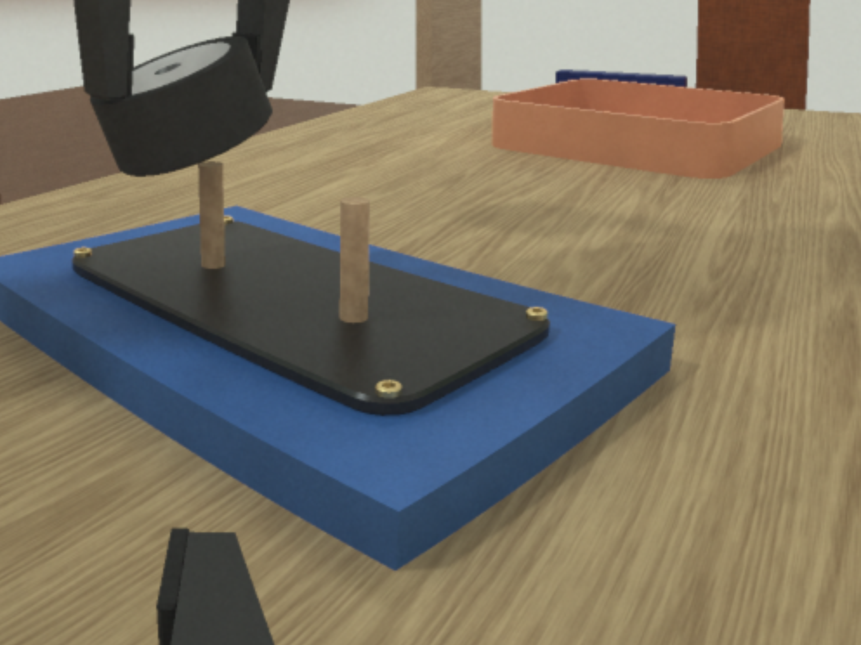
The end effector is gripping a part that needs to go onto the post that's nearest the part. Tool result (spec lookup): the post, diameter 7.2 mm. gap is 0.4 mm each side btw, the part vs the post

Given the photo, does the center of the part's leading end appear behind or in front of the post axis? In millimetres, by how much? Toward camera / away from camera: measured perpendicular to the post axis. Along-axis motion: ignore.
Unclear from this view: somewhere between 11.0 mm in front and 0.0 mm. A closer look or another angle would help.
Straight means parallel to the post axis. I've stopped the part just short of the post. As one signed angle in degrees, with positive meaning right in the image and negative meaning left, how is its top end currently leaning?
-19°
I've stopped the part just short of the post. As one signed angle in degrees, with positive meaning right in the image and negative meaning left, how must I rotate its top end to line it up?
19°
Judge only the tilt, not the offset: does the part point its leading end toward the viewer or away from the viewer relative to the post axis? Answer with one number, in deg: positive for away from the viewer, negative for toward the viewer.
6
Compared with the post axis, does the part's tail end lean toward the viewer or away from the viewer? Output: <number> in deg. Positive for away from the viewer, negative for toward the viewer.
-6
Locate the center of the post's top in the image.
[210, 164]
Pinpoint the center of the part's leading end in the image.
[195, 139]
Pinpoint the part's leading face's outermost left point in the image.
[119, 166]
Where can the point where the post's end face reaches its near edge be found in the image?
[210, 166]
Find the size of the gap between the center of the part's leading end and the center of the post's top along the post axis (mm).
8.7
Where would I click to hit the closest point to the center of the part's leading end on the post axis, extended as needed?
[209, 134]
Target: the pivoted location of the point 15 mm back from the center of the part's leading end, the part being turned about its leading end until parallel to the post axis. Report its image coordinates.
[194, 86]
